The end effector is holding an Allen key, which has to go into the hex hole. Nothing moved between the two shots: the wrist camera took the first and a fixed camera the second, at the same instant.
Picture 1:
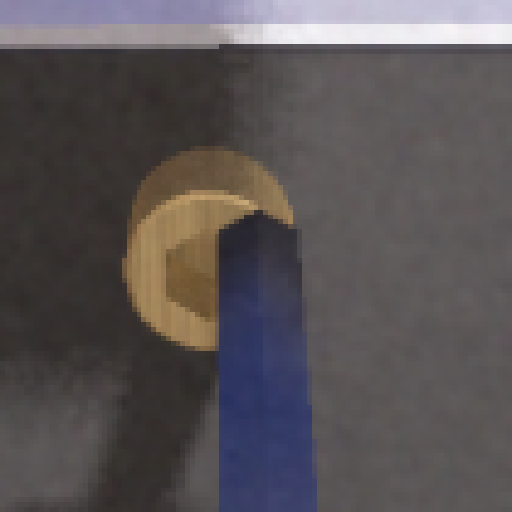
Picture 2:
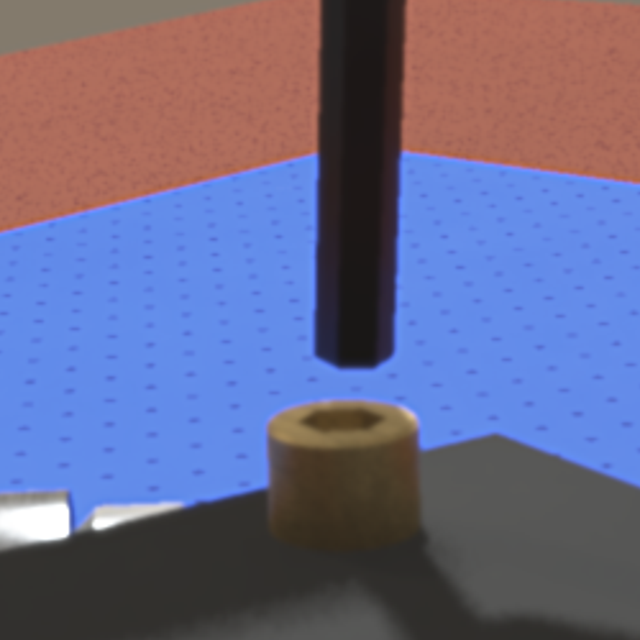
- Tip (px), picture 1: (258, 249)
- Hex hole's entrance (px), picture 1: (209, 275)
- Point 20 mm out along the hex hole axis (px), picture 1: (202, 400)
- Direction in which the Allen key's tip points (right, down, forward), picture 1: [-0.03, -0.65, 0.76]
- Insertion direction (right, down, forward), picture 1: [-0.01, -0.60, 0.80]
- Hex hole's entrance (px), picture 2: (342, 419)
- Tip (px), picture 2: (353, 360)
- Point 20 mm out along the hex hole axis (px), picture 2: (334, 167)
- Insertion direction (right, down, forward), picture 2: [0.02, 0.93, 0.37]
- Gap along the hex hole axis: 3.5 mm
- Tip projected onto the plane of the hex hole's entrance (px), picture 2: (355, 402)
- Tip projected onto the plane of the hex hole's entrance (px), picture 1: (258, 230)

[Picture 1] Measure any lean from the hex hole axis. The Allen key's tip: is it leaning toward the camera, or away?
toward

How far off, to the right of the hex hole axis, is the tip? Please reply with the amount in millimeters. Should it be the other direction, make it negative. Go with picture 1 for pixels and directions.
3.4

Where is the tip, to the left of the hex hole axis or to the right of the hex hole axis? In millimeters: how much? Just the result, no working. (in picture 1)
3.4 mm right

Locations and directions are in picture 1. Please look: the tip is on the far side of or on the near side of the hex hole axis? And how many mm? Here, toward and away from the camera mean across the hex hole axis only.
3.5 mm to the near side

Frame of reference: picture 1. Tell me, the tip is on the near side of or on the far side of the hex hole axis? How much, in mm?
3.5 mm to the near side

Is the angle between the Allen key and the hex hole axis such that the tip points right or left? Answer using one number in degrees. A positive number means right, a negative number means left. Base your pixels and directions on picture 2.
-3.0

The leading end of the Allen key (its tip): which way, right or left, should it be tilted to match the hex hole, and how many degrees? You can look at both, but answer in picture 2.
Right, 3.0°

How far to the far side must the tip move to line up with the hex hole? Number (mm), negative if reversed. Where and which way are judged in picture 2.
-4.8

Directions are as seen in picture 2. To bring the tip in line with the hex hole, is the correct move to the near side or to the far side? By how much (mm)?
4.8 mm to the near side
